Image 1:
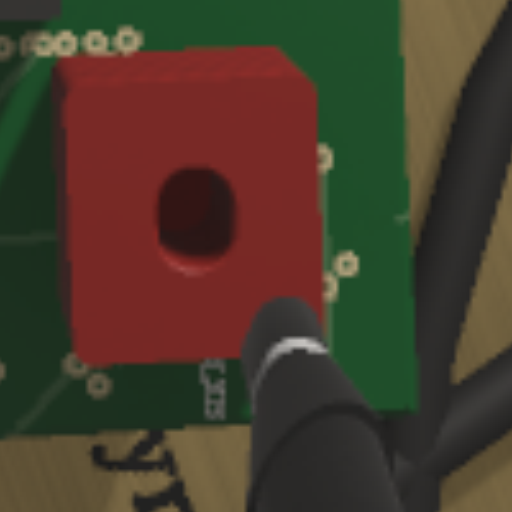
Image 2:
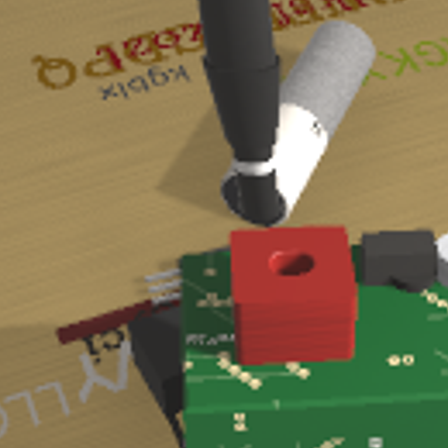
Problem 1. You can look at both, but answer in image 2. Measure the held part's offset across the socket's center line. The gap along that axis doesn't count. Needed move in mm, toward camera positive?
-3.4 mm
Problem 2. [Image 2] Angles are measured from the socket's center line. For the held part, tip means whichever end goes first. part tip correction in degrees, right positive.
-5
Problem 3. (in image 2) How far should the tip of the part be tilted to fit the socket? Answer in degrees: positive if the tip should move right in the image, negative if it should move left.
-5°
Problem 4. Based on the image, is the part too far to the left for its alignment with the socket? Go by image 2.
Yes
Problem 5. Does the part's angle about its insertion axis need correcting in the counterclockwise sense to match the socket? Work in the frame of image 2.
Yes.
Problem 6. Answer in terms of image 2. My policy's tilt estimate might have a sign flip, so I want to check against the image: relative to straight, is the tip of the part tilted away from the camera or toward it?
The tip is tilted toward the camera.
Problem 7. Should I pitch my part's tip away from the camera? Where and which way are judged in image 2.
Yes.
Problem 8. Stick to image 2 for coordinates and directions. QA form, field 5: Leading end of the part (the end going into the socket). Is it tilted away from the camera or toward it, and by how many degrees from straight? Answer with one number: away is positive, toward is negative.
-4°
